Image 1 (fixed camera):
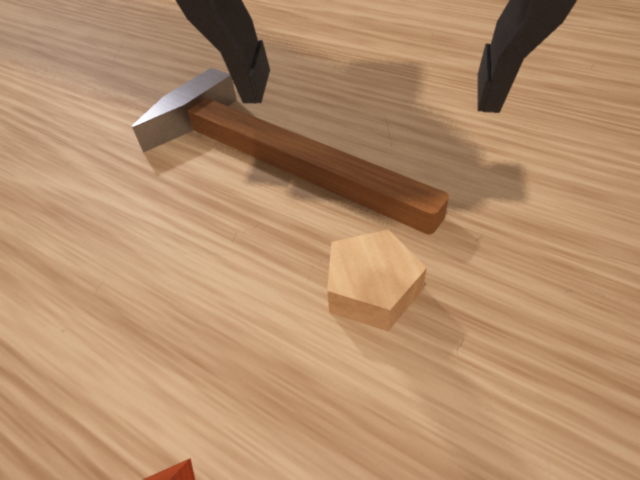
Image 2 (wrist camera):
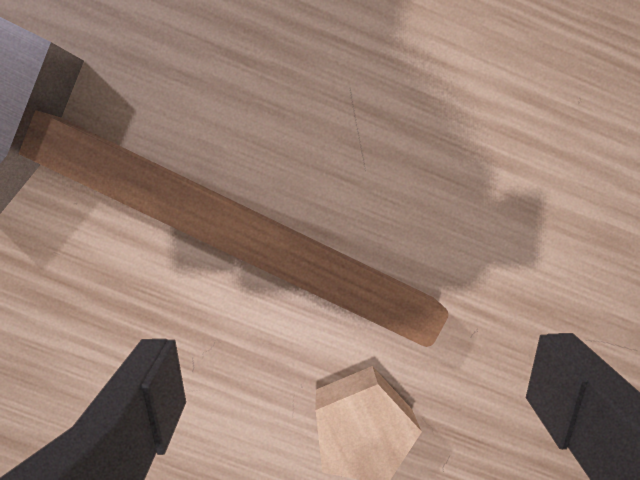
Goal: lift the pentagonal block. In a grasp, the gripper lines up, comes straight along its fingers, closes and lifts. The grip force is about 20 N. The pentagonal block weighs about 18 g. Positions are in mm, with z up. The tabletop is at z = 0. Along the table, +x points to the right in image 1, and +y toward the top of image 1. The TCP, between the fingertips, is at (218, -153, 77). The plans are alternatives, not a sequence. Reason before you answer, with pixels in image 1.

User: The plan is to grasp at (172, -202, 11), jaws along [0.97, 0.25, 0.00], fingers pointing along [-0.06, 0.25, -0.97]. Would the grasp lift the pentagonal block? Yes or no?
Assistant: Open fingertips: (186, 286) and (376, 241)
Their height above the table: 11 mm
Way in: a finger hits the pentagonal block at (391, 249).
Answer: No

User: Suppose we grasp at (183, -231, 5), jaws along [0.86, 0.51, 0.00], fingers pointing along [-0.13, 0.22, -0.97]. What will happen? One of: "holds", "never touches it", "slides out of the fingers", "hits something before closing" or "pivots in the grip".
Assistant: Open fingertips: (209, 367) and (389, 270)
Their height above the table: 5 mm
Way in: a finger hits the pentagonal block at (424, 266).
Answer: hits something before closing

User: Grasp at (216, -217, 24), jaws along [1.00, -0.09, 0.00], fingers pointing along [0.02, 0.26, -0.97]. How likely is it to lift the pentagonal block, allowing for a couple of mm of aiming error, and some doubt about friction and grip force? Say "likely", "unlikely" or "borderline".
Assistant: Open fingertips: (267, 262) and (483, 269)
Their height above the table: 24 mm
Way in: clear.
Between the pads: nothing. They close 3 mm short of it.
Answer: unlikely

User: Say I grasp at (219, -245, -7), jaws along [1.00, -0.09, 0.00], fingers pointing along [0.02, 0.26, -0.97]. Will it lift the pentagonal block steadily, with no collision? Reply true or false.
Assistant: Open fingertips: (278, 347) and (489, 358)
Their height above the table: -7 mm
Way in: a finger hits the table at (252, 365).
Answer: false
